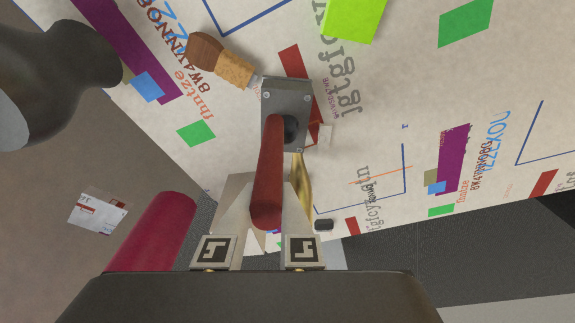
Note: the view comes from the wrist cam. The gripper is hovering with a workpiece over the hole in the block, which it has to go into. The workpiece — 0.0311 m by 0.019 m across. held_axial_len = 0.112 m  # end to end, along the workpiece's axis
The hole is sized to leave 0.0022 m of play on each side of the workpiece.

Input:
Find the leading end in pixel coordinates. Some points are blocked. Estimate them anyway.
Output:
[275, 126]
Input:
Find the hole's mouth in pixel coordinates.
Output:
[286, 130]
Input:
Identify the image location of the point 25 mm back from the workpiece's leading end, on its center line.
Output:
[273, 139]
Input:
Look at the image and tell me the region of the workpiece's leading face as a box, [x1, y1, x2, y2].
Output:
[266, 114, 283, 138]
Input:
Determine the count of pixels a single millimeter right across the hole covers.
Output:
0.9
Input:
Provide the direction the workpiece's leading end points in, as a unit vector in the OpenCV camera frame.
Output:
[0.00, -0.63, 0.78]
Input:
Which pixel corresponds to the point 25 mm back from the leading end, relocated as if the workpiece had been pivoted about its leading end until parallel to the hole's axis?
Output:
[273, 139]
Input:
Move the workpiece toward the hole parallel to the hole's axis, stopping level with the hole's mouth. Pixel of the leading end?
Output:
[275, 126]
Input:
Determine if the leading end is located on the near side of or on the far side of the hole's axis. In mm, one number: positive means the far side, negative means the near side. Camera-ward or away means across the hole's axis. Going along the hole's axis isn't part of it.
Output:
-3.7
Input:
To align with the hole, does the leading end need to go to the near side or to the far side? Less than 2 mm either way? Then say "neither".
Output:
far side
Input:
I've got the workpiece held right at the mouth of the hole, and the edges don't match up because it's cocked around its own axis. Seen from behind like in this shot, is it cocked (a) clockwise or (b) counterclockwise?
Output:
b
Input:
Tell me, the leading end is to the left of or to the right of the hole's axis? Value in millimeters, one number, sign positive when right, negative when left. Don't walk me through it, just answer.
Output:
-12.5
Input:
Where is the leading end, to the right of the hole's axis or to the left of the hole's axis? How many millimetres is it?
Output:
12.5 mm left
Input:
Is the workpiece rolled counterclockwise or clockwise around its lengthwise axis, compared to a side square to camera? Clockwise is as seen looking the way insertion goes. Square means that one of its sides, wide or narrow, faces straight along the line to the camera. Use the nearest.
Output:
counterclockwise
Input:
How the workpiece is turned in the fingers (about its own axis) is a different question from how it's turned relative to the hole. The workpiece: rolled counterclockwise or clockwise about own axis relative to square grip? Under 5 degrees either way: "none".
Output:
none
